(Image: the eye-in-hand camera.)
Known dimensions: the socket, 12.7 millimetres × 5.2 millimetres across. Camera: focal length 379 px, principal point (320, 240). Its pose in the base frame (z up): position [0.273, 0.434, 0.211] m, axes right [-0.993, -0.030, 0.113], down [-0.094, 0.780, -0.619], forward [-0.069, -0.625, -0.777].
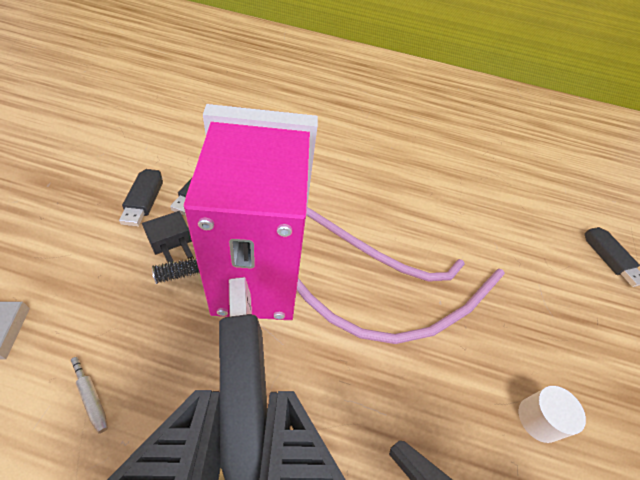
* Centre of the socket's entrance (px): (242, 254)
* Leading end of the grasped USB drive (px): (240, 286)
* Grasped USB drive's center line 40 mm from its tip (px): (246, 437)
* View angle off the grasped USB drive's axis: 64 degrees
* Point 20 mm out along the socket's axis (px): (232, 313)
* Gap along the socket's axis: 9 mm
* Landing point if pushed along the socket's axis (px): (244, 261)

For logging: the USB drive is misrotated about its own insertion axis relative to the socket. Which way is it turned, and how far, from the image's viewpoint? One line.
counterclockwise 6 degrees

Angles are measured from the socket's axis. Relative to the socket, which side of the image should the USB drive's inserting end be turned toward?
Right

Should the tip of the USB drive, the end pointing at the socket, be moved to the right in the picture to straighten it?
Yes

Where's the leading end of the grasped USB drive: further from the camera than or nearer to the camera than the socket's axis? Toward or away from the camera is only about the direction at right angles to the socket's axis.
Further

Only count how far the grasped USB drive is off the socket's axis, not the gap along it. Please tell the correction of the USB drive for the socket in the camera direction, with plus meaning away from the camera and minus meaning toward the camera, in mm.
-4 mm

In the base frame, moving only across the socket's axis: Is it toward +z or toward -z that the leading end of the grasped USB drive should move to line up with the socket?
+z

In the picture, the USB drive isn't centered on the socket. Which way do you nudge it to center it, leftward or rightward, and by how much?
Leftward, 1 mm

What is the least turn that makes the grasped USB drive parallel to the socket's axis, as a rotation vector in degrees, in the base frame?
[6, 0, -10]

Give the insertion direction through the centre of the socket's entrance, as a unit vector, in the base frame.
[0.02, -1.00, 0.00]

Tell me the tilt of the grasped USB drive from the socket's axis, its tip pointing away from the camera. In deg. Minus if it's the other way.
-4

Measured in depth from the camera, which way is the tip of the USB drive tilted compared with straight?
Toward the camera

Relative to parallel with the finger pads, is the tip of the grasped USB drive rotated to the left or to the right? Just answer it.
Left
